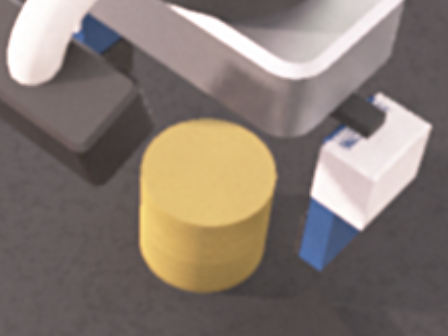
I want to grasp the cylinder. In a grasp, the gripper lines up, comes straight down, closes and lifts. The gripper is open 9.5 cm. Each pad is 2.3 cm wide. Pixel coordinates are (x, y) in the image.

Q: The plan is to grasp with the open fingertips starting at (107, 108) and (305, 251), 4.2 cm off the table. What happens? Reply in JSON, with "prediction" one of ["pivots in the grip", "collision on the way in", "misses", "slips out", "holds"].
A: {"prediction": "holds"}
